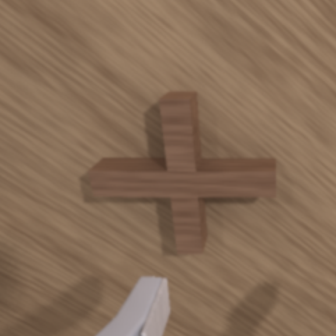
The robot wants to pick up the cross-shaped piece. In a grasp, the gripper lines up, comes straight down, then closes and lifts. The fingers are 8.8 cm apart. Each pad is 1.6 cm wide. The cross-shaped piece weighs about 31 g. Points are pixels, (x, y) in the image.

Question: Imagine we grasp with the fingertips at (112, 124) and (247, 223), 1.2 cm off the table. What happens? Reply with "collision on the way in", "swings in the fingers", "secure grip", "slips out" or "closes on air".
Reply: secure grip
